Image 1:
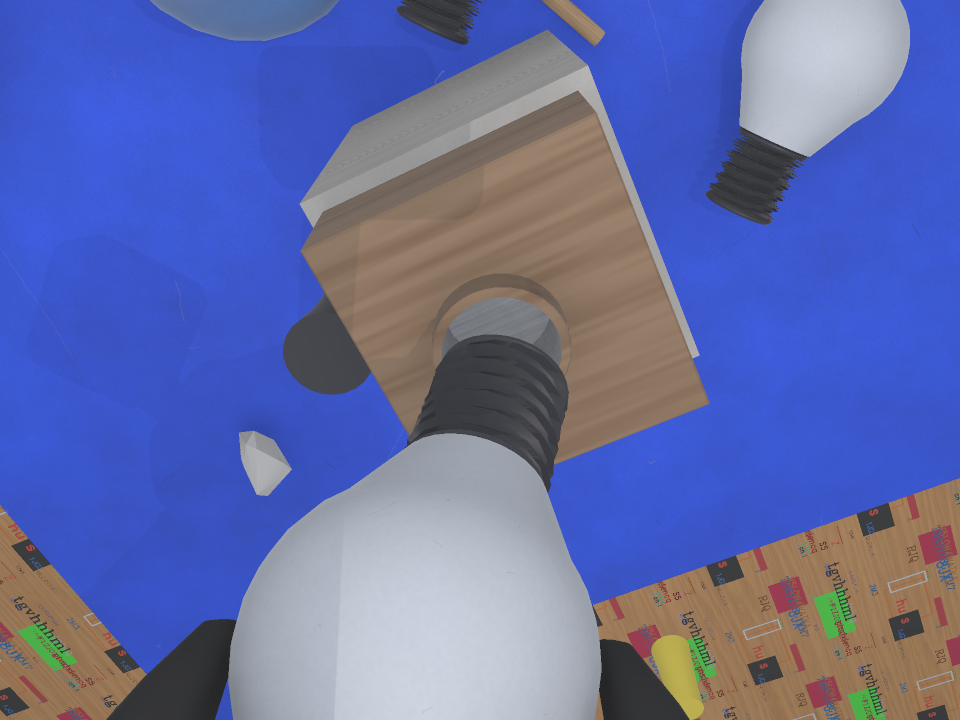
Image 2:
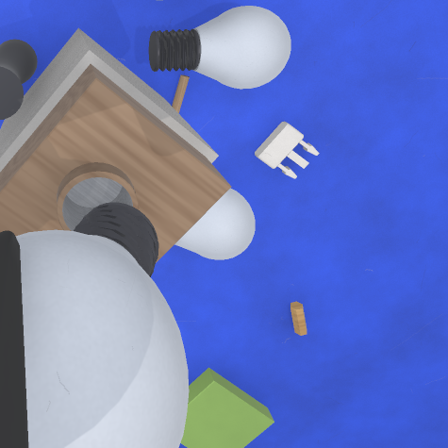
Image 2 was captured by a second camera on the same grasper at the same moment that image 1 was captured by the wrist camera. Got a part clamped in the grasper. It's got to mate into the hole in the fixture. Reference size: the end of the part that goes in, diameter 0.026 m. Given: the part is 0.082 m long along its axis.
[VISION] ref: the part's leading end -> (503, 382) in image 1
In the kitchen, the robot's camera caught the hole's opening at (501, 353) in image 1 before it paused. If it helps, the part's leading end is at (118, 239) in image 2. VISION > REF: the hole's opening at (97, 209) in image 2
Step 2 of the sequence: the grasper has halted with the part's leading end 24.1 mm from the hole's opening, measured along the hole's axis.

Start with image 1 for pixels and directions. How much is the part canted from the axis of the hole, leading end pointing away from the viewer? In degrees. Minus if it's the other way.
-15

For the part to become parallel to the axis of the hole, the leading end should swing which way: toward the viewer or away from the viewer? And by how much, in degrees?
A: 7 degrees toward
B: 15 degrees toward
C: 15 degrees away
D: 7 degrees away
C

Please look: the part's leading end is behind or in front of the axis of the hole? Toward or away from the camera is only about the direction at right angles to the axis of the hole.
in front

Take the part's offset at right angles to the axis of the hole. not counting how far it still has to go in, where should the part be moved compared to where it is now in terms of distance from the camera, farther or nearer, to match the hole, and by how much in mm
farther, 5 mm

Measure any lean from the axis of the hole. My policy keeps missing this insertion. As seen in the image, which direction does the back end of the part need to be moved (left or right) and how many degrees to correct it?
Right, 16 degrees

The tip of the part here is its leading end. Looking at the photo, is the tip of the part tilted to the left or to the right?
To the right.

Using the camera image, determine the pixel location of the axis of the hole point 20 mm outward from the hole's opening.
(505, 397)

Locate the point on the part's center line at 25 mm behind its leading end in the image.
(472, 483)

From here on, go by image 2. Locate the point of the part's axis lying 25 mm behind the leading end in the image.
(97, 280)

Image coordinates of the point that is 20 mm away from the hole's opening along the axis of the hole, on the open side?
(102, 240)

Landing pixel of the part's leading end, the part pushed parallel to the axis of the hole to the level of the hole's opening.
(110, 202)

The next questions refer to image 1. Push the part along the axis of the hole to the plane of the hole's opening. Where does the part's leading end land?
(499, 331)

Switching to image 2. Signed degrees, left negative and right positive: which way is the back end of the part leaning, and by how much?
-19°

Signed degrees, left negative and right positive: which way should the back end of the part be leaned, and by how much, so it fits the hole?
+19°
